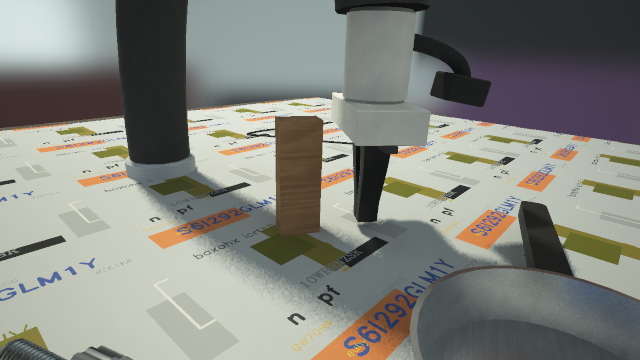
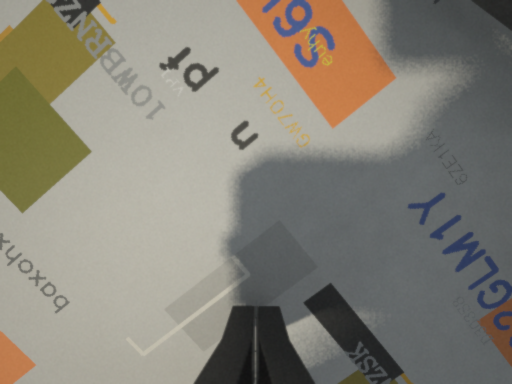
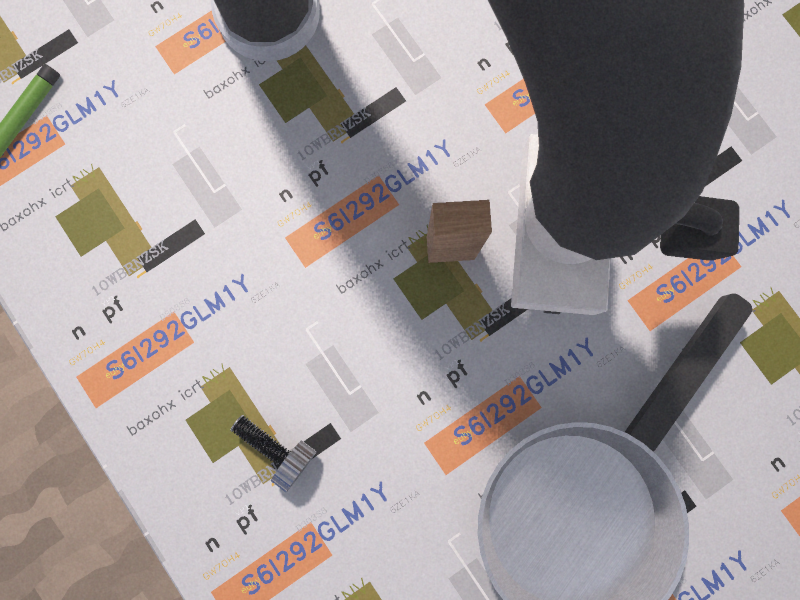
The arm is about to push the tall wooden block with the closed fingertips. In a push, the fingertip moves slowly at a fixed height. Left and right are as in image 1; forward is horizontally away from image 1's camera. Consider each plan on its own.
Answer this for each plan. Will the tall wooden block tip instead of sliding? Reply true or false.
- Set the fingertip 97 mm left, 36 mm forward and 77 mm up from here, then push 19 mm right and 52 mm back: true
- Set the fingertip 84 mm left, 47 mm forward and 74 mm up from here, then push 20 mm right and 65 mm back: true
